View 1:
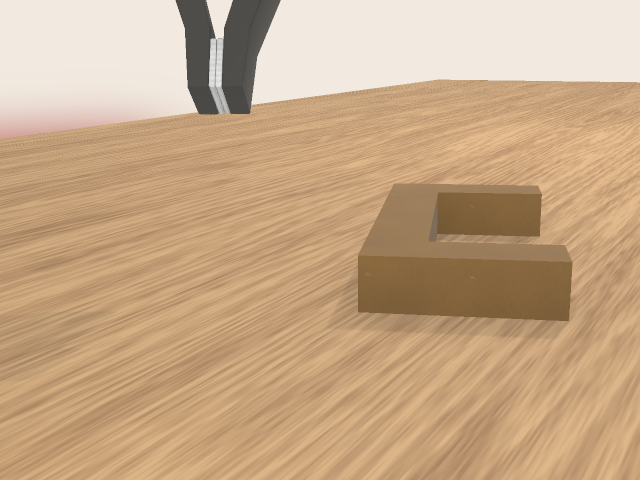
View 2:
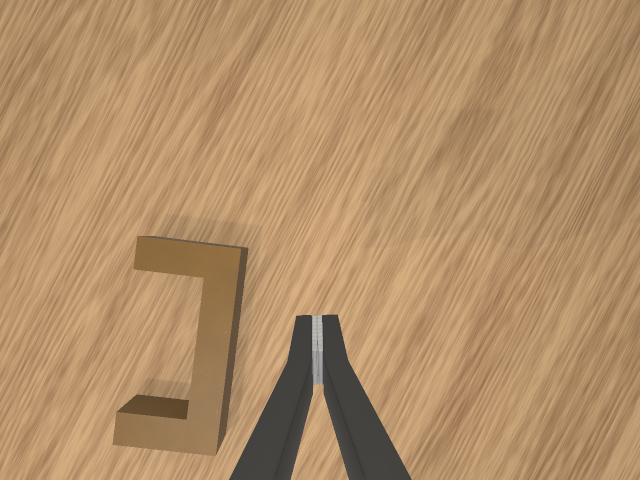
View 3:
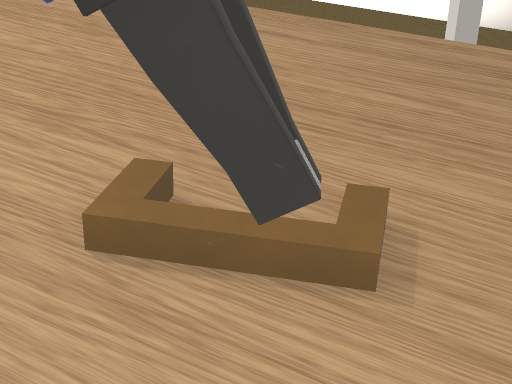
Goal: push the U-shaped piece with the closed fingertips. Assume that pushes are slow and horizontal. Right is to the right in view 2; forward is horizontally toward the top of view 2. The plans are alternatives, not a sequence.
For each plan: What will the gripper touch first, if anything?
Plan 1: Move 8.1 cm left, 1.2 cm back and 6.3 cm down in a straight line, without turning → The U-shaped piece
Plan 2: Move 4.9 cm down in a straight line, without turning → Nothing
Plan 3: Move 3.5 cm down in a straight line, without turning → Nothing
